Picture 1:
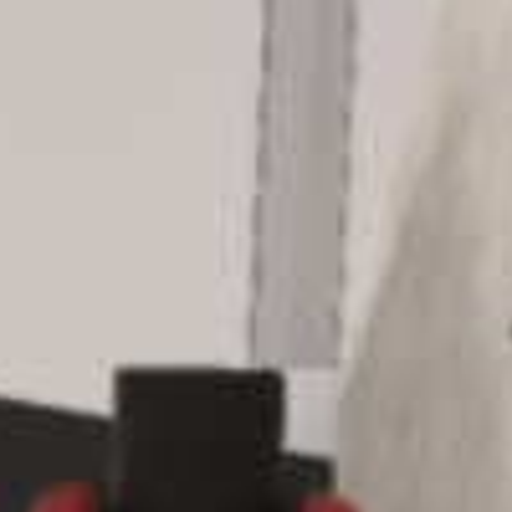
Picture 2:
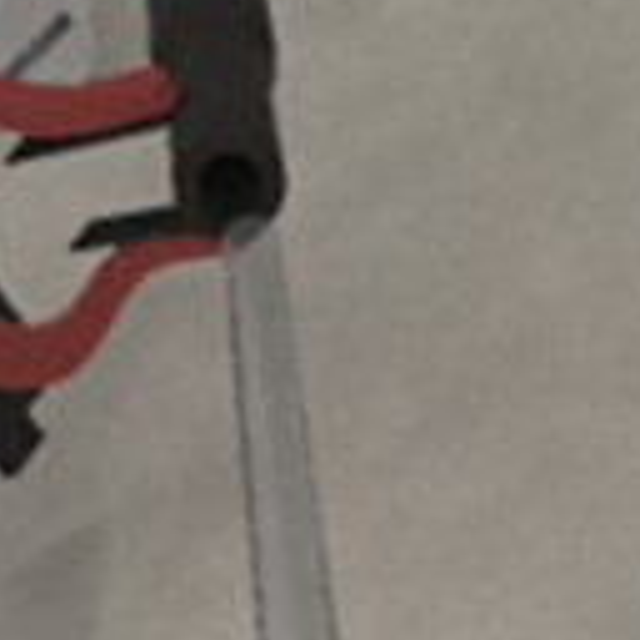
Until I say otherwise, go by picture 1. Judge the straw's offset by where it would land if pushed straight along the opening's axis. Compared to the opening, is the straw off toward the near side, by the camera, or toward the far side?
Toward the near side, 1.4 mm.

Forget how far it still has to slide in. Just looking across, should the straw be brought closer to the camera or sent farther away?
farther away

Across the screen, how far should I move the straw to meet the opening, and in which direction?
8.5 mm to the left
